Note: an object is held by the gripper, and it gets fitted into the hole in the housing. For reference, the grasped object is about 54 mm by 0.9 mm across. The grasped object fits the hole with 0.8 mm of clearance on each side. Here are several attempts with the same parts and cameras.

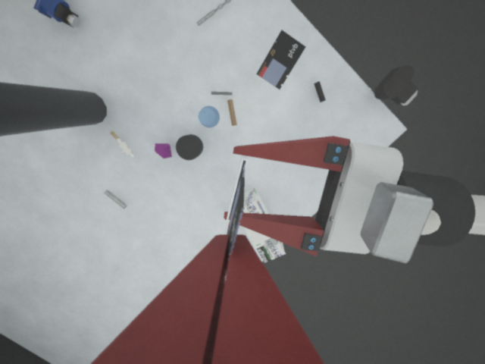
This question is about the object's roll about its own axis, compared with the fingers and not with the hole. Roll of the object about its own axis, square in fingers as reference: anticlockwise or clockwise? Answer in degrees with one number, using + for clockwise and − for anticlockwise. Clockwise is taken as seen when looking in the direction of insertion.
14.8

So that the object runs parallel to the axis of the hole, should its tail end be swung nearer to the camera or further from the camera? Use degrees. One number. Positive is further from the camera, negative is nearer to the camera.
0.0

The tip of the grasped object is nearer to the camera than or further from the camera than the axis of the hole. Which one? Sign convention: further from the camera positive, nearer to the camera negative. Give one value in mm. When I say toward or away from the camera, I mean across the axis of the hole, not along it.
0.0

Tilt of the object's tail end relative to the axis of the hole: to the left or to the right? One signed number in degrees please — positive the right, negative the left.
-0.1

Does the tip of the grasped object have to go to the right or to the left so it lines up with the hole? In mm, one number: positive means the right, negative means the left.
-0.1

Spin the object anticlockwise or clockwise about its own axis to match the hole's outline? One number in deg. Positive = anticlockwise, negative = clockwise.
0.0

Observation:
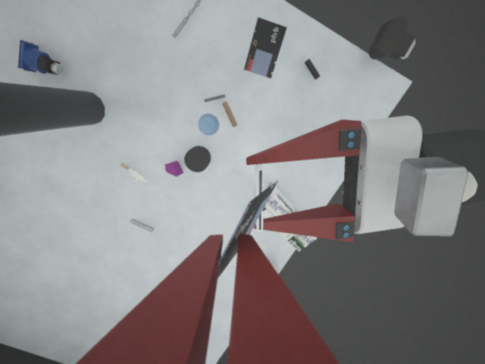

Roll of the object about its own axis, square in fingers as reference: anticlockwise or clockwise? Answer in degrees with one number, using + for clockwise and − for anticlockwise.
27.3

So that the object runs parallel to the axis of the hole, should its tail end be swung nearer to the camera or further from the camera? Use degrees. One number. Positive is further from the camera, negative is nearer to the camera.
15.4

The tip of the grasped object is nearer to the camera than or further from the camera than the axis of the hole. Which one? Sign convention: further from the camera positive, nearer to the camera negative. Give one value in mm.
0.6

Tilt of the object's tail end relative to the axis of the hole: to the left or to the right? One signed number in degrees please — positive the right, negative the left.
-13.8

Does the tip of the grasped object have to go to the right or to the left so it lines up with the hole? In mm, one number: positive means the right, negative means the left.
0.1

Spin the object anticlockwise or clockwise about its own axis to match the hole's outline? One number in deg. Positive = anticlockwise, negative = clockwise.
25.7

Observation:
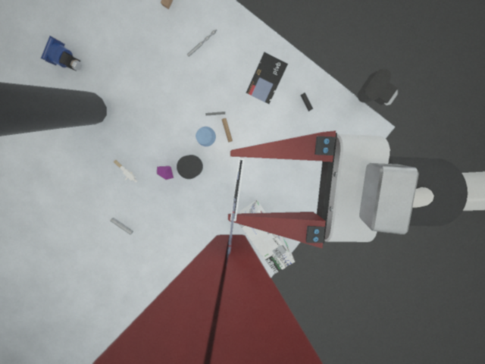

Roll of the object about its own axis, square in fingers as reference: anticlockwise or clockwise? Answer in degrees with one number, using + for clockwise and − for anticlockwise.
6.9

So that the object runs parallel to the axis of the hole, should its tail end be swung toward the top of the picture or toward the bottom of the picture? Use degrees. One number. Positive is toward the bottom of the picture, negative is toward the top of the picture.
0.0

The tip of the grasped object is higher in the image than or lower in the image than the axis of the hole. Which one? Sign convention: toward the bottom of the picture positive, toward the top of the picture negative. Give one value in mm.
6.9

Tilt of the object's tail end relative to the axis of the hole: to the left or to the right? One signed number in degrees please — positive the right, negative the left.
0.2

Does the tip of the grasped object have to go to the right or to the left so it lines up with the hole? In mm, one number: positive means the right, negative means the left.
1.4

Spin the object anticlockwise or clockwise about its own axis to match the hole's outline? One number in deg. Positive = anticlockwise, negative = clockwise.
-1.6

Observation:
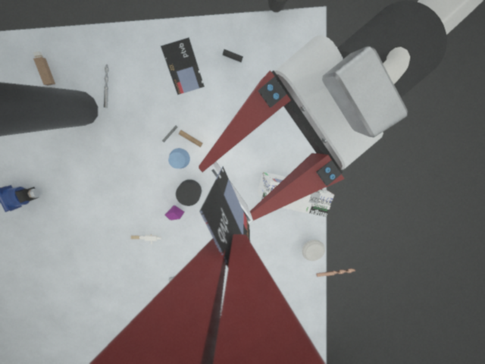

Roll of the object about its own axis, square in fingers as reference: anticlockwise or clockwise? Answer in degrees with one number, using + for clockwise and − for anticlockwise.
-21.8

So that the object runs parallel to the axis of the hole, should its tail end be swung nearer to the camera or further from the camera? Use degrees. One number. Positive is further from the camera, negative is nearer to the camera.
-0.6

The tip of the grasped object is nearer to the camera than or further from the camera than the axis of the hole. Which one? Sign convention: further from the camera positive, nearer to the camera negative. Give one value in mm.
-1.7

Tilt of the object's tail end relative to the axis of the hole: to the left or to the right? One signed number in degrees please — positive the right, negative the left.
-6.7

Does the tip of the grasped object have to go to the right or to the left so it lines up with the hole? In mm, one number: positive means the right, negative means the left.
-3.6

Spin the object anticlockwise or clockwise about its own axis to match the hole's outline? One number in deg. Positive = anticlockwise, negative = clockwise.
11.1

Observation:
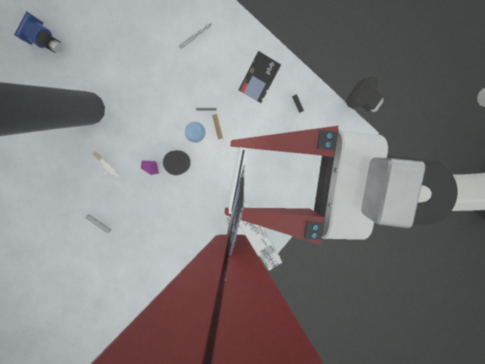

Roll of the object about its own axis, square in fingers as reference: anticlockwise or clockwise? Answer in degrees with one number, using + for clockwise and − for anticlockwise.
14.4

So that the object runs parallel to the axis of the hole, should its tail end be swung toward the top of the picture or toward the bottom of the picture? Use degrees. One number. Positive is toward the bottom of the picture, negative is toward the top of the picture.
-7.0

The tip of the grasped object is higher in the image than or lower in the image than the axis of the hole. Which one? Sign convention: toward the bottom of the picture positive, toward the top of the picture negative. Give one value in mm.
9.9

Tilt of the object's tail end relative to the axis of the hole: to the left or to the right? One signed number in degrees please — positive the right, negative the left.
-5.6

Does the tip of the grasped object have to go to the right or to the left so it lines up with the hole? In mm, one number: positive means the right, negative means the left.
2.4

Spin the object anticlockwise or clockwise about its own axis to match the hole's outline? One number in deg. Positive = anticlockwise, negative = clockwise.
2.7

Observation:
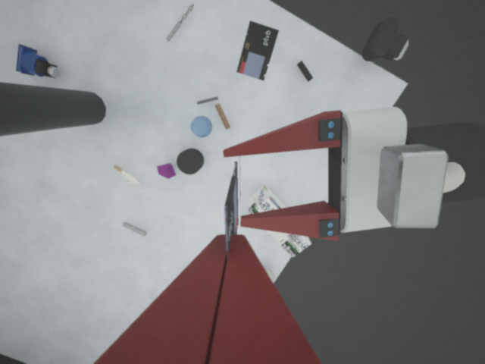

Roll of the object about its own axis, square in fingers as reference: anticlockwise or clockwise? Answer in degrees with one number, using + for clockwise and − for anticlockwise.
0.0

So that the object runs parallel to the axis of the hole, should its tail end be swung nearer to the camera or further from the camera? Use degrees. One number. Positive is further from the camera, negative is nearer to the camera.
0.0

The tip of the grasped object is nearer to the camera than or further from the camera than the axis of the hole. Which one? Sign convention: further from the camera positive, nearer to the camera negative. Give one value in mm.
0.0

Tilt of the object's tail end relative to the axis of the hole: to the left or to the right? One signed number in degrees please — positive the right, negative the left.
0.0

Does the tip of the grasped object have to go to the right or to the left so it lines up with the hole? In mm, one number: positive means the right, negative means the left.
0.0

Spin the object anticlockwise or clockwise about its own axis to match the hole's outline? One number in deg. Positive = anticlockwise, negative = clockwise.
0.0

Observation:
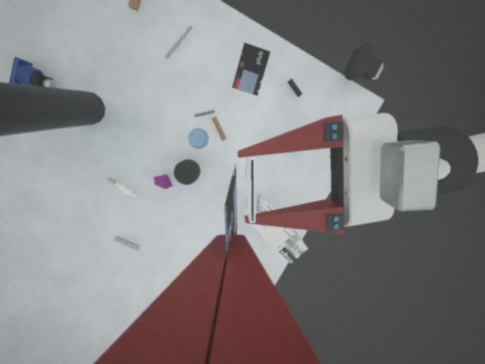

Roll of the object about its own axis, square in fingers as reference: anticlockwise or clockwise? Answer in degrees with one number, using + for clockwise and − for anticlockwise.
0.0

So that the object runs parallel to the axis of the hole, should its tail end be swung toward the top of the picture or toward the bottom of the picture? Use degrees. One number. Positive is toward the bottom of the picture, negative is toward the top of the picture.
-4.6

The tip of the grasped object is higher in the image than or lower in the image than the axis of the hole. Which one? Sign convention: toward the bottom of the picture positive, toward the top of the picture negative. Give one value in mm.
0.1

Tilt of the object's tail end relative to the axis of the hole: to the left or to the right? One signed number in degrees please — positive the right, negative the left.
-4.7

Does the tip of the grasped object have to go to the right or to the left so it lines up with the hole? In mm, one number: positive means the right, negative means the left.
14.9

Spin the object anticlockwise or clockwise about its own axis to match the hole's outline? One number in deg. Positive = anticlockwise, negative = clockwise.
0.0

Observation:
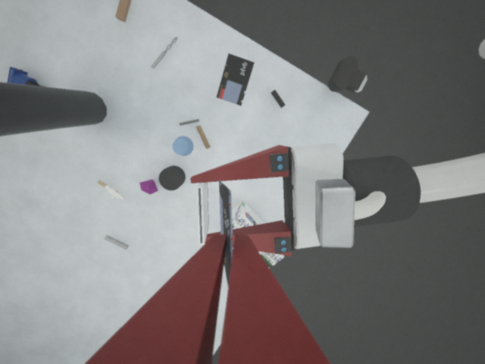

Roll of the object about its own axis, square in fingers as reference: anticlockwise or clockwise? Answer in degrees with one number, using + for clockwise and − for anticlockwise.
-1.1

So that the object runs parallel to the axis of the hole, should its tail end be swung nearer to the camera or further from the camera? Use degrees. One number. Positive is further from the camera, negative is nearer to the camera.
11.7

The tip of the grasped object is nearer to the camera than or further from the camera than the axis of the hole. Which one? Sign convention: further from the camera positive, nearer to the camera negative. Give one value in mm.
-20.5

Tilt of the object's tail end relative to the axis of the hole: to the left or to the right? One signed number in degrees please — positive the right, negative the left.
4.2

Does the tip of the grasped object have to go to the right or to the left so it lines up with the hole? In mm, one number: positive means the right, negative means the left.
-15.7

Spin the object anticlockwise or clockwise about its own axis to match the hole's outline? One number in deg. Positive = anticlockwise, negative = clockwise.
-1.2
